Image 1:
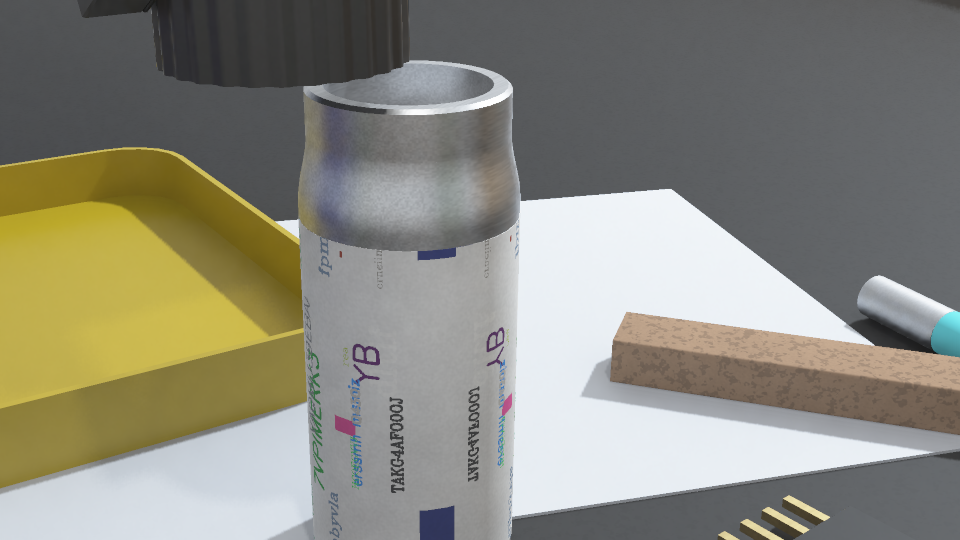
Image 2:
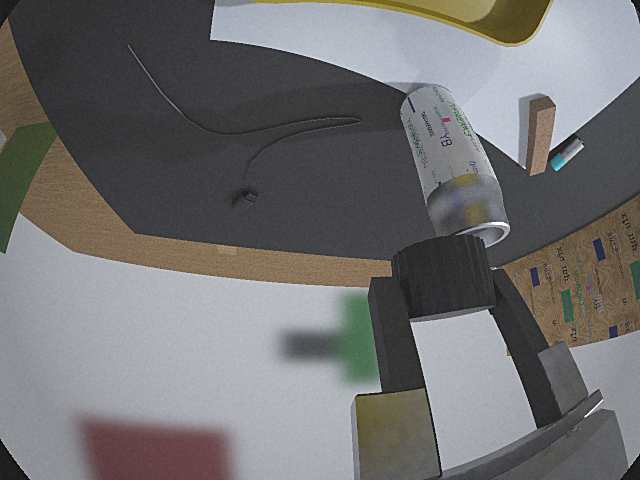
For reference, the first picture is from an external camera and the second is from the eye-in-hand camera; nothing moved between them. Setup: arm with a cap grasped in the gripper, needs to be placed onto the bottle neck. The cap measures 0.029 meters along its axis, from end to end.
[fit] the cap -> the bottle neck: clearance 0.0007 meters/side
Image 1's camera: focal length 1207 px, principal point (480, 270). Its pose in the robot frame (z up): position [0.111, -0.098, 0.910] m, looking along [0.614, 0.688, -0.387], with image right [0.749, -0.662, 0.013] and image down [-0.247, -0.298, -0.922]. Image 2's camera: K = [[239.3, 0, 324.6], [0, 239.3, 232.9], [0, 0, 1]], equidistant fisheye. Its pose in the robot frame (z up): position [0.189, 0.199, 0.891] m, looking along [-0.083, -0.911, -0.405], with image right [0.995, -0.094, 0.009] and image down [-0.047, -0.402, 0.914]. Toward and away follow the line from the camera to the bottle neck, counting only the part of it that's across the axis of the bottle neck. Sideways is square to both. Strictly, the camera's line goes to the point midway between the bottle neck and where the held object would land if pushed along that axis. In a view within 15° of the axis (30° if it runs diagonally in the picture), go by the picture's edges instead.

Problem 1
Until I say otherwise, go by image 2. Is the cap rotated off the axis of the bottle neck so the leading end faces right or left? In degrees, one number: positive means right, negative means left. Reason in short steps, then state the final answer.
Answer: Leading end at (438, 255)
20 mm back along its center line: (444, 296)
If it were straight, that would be at (443, 296)
The difference has a component of 0.6 px right
At about 2.12 px/mm, that's 0.6 / 2.12 = 0.3 mm
Its tail end leans asin(0.3 / 20) = 1° that way, so its leading end points left
Final answer: -1
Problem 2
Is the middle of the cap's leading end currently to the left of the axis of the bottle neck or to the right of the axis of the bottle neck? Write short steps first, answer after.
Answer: Leading end at (438, 255), bottle neck at (475, 240)
Gap along the axis ≈ 7.6 mm
Pushed straight on, it lands at (435, 240)
Its miss has a component of 38.8 px left
Scale that way ≈ 1.87 px/mm
Offset = 38.8 / 1.87 = 20.7 mm
Final answer: Left
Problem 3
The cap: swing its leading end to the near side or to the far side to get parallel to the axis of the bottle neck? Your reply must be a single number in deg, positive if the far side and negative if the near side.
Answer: -1
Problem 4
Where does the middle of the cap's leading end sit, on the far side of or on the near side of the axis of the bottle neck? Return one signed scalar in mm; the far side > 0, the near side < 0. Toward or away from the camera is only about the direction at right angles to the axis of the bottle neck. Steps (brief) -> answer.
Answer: Image 2: leading end at (438, 255), bottle neck at (475, 240)
Image 1: leading end at (285, 59), bottle neck at (408, 83)
Let g be the gap along the axis, d the offset away from image 2's camera, and s the offset to the right in image 2
s ≈ -20.7 mm
In image 2 it looks 2.0 mm out along the axis: 0.96 g + 0.29 d + 0.02 s = 2.0
In image 1 it looks -23.1 mm across the axis (right is positive): 0.92 d + 0.4 s = -23.1
Solving: g = 7.4 mm, d = -16.1 mm
Final answer: -16.1
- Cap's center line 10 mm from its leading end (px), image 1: (281, 5)
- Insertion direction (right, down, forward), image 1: [-0.01, 0.92, 0.39]
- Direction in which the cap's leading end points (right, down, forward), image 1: [0.00, 0.93, 0.37]
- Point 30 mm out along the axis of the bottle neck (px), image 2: (485, 296)
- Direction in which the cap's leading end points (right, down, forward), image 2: [-0.01, -0.90, 0.43]
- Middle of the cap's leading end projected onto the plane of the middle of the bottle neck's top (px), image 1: (287, 99)
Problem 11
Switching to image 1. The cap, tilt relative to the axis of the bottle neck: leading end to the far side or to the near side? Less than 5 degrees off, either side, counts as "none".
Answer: none
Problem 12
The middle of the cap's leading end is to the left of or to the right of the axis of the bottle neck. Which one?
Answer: Left
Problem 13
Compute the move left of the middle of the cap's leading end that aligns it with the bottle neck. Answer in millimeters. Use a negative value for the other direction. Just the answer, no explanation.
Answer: -23.7
